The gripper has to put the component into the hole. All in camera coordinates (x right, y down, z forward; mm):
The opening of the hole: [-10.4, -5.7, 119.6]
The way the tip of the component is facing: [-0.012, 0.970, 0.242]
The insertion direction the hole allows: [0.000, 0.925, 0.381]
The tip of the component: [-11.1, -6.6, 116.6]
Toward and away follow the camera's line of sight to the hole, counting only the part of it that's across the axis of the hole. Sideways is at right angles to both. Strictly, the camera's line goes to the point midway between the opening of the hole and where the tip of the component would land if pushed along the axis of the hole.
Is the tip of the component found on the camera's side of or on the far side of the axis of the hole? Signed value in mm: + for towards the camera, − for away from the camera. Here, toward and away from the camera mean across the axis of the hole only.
2

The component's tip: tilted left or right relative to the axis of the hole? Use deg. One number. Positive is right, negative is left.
-1

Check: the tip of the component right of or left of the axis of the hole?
left

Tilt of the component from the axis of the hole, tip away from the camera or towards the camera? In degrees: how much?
8 degrees towards
